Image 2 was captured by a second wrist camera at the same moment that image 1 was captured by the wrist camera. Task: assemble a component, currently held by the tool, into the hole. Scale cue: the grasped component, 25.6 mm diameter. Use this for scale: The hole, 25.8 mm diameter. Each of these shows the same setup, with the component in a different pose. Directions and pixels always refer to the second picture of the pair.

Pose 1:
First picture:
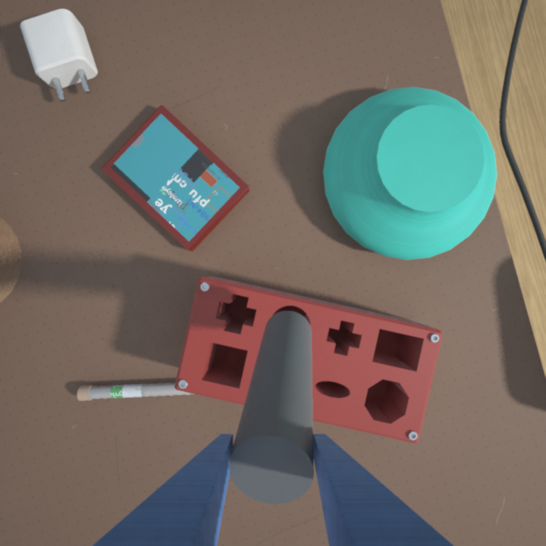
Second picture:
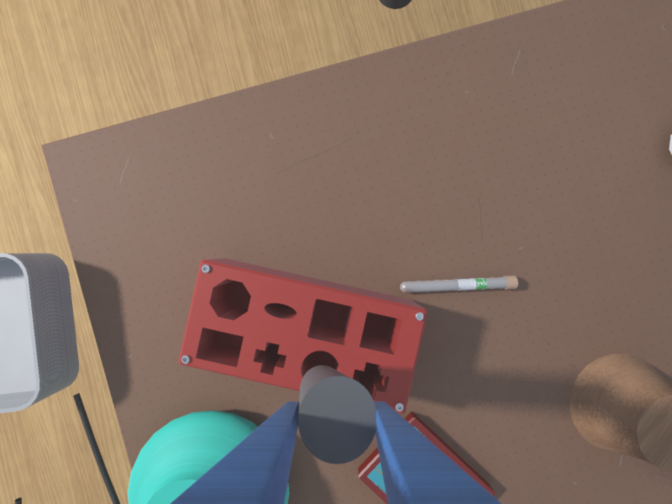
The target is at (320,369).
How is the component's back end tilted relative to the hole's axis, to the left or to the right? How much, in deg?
right, 4°

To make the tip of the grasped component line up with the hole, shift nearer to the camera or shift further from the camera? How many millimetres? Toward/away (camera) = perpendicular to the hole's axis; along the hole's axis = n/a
nearer, 0.4 mm

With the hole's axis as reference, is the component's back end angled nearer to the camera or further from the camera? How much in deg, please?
nearer, 18°

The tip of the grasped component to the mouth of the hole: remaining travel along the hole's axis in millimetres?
28.1 mm

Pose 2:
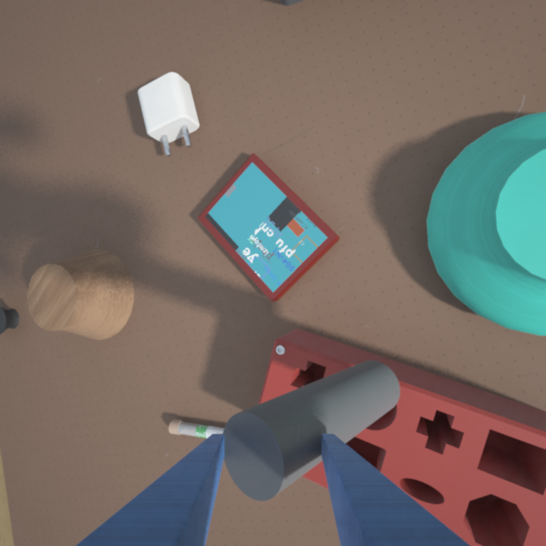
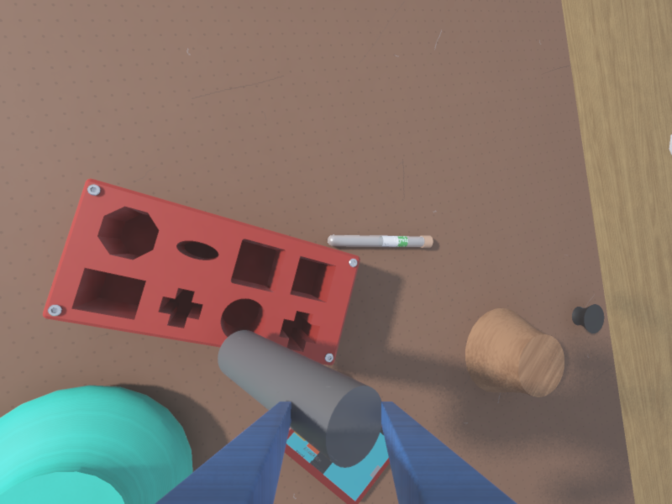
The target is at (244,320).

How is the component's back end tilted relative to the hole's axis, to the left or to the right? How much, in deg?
right, 20°

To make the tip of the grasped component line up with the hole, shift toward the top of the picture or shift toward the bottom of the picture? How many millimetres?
up, 15.2 mm

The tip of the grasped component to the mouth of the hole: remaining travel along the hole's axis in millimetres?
13.5 mm

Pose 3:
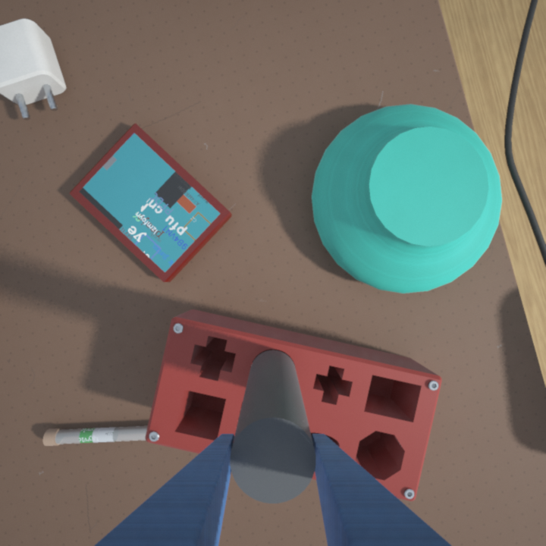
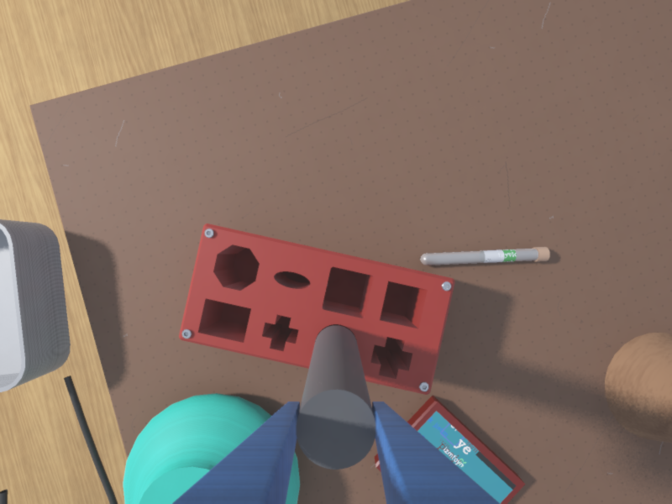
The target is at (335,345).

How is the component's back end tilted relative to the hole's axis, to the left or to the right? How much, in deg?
0°

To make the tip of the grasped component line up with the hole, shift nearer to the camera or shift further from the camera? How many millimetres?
0.0 mm

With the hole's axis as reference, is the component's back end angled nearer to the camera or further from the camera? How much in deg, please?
0°

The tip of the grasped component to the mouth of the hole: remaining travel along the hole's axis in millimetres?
2.4 mm

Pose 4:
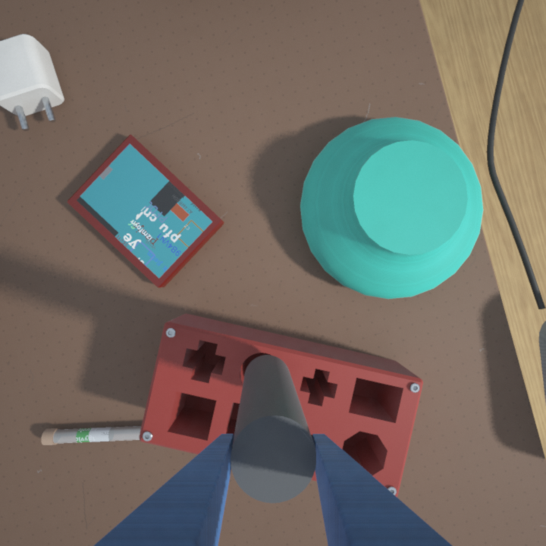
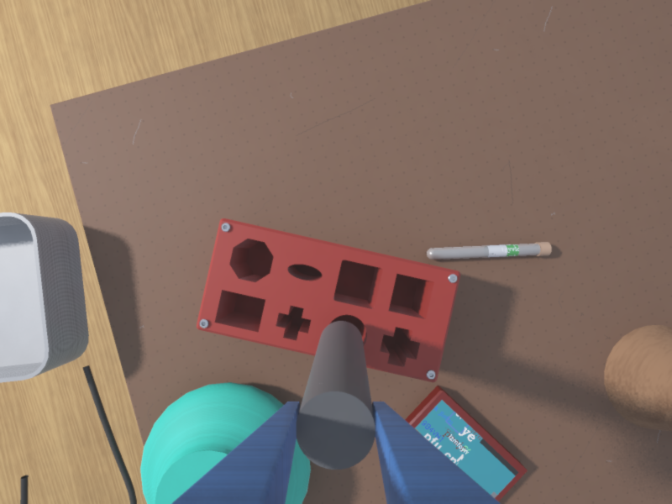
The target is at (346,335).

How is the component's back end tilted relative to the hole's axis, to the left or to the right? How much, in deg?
left, 2°

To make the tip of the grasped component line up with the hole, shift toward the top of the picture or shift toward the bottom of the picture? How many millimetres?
up, 1.3 mm

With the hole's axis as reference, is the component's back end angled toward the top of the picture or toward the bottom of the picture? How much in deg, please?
down, 2°

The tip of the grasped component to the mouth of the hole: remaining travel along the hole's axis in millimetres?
11.4 mm

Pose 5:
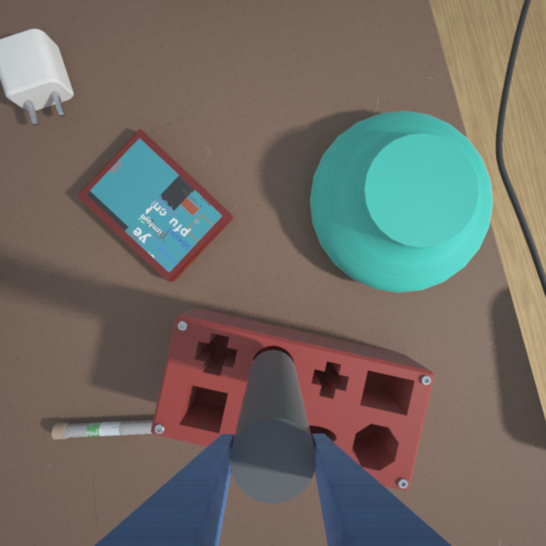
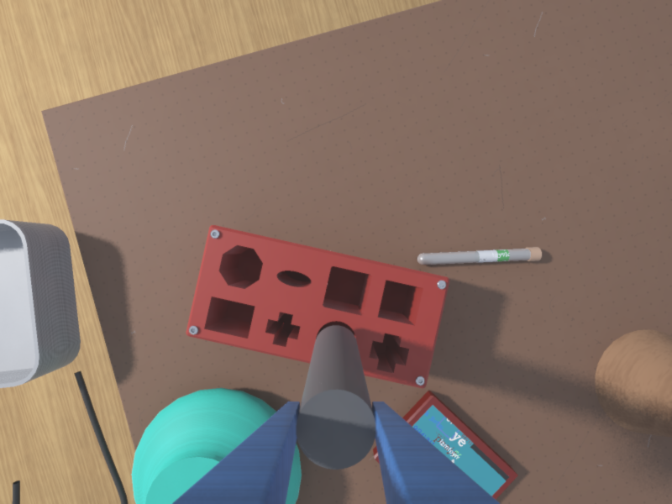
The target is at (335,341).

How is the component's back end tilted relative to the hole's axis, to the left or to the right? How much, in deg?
0°

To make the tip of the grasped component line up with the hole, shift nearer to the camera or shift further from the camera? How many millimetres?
0.0 mm

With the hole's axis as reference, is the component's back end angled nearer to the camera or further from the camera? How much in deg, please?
0°

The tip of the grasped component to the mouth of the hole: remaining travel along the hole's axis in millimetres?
11.8 mm

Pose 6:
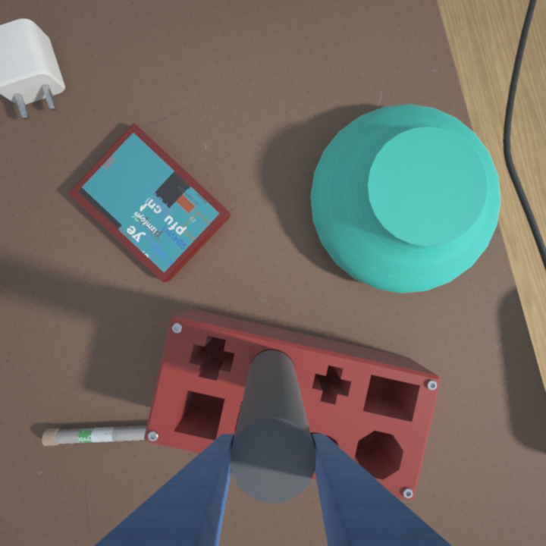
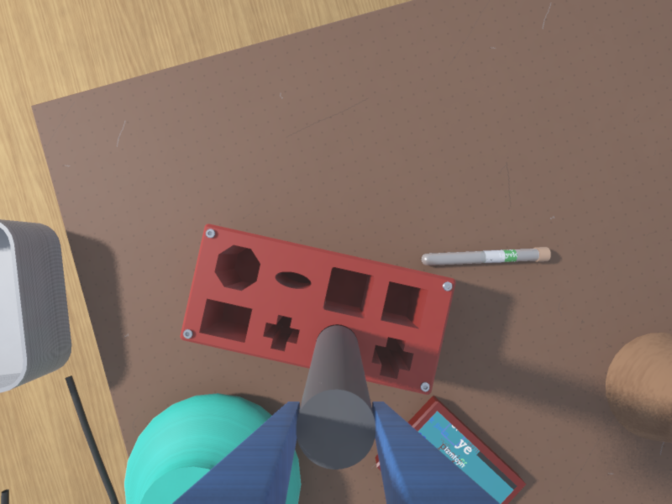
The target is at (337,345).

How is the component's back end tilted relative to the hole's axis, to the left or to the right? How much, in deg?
0°

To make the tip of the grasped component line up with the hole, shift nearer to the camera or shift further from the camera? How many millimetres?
0.0 mm

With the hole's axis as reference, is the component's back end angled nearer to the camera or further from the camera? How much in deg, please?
0°

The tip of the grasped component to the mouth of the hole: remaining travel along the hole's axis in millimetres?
2.6 mm
